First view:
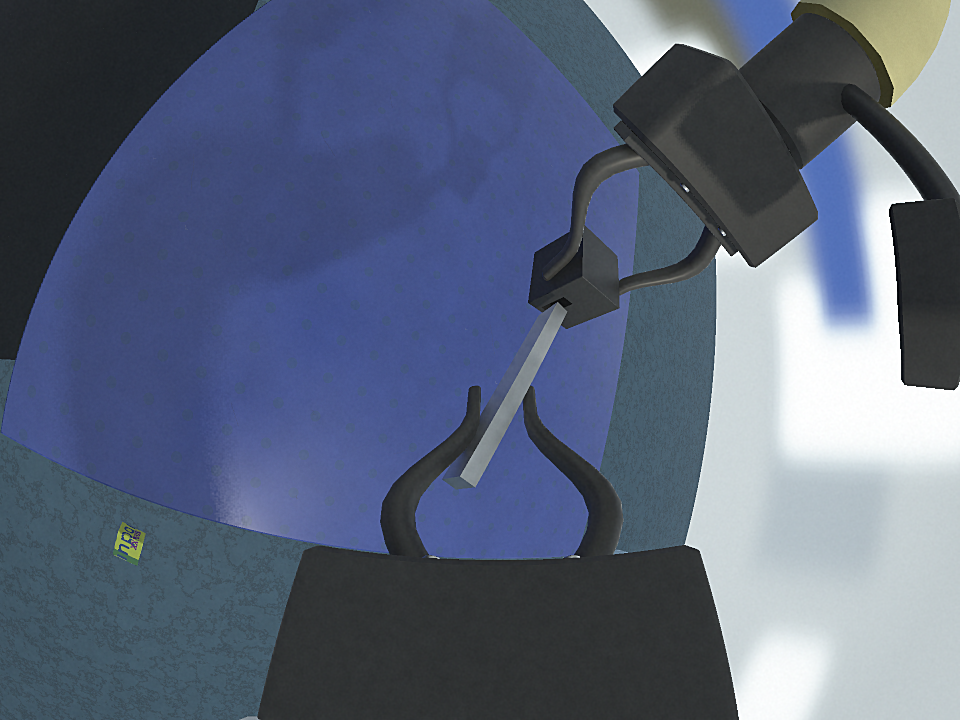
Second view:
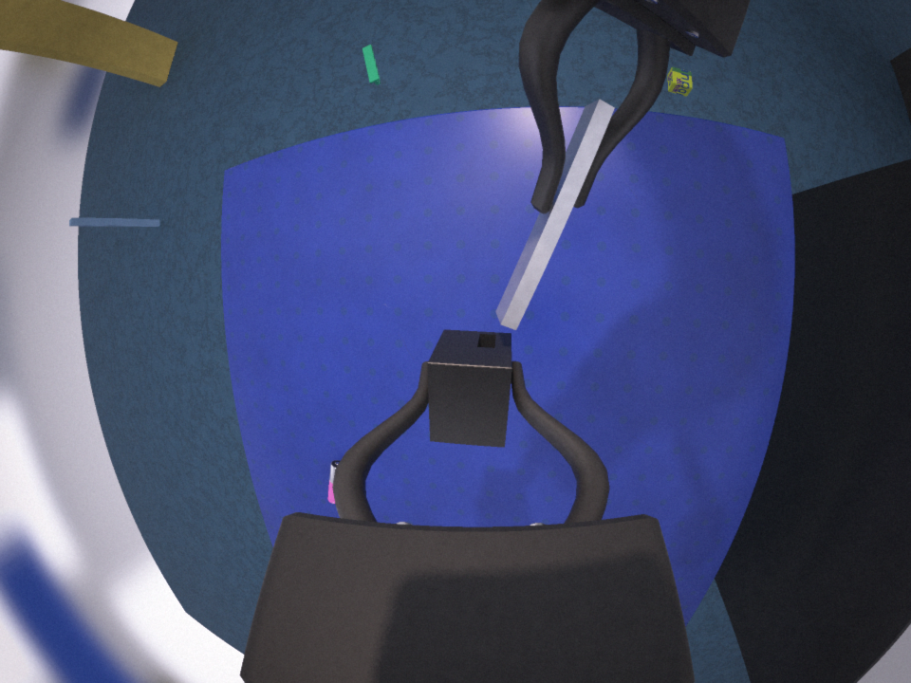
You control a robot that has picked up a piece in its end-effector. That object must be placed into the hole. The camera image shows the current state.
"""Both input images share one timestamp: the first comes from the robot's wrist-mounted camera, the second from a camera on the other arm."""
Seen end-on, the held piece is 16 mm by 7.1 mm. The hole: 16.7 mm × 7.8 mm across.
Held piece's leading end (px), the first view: (552, 313)
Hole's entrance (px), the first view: (556, 305)
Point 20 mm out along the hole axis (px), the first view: (554, 336)
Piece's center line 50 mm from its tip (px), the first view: (514, 383)
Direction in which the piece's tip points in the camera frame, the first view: [0.45, -0.69, 0.57]
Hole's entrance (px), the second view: (487, 340)
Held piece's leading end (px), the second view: (505, 320)
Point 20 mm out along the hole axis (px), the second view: (488, 298)
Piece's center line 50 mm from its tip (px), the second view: (553, 213)
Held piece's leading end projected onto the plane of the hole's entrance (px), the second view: (504, 345)
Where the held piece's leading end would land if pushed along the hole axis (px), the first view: (554, 295)
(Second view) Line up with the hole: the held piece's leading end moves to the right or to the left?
Left
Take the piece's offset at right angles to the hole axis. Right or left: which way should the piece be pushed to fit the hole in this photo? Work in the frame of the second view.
It should be pushed to the left.
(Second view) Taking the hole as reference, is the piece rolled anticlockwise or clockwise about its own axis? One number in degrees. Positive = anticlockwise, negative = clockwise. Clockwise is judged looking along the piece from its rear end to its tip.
10
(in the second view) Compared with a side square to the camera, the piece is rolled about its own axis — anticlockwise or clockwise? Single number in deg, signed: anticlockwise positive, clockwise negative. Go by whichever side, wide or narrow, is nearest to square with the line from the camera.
17
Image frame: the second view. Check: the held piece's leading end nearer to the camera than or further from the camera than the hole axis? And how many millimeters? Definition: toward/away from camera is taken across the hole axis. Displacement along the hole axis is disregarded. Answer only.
Nearer, 5.2 mm
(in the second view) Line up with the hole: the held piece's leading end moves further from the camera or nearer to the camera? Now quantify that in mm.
Further, 5.2 mm
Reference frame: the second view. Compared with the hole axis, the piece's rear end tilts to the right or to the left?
Right
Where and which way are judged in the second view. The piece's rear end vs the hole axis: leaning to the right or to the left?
Right
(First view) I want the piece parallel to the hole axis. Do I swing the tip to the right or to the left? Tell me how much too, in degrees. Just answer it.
Left, 15°
